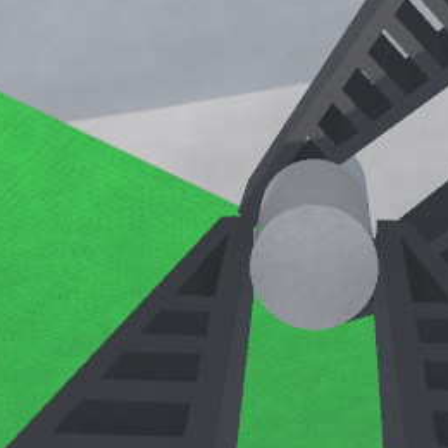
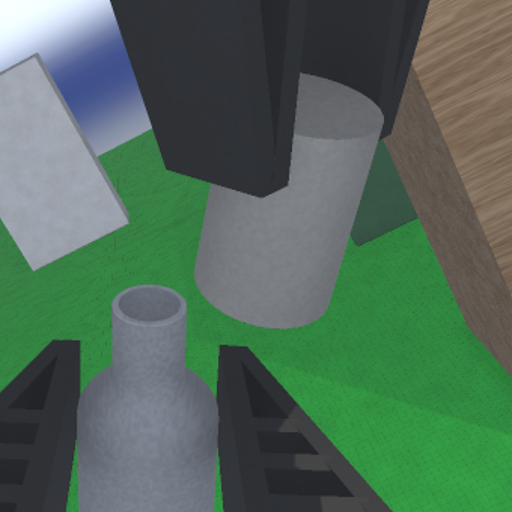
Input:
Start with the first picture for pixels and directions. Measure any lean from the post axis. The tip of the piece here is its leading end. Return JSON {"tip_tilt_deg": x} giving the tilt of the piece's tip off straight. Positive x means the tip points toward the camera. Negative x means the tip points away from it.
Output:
{"tip_tilt_deg": -9}
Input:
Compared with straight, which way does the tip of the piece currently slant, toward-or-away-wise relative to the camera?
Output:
Away from the camera
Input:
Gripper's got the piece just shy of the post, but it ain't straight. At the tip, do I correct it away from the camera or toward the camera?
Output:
Toward
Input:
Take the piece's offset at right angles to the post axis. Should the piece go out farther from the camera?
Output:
Yes
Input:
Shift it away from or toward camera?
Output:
Away
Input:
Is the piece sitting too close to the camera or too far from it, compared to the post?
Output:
Too close
